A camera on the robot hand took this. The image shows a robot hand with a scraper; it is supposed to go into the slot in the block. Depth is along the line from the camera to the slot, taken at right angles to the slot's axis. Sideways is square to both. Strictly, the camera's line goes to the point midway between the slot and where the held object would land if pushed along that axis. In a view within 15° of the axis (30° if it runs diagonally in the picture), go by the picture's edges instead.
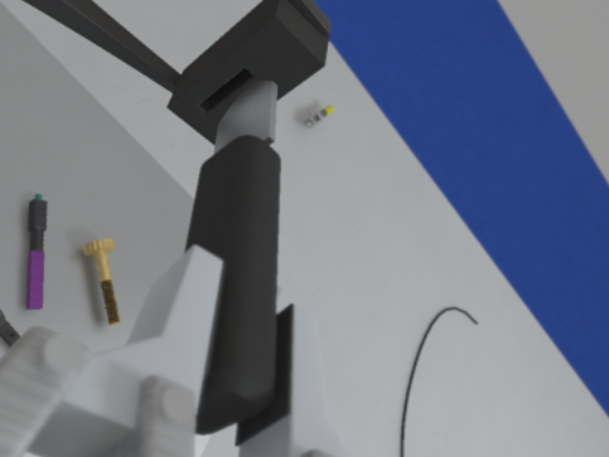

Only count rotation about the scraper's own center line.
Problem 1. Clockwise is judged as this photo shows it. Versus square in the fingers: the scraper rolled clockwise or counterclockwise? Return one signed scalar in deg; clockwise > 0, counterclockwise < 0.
7

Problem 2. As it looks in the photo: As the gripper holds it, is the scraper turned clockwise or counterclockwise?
Clockwise

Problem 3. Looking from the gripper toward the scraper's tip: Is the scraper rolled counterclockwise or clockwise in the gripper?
Clockwise

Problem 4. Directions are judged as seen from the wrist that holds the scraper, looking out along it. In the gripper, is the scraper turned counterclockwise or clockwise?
Clockwise
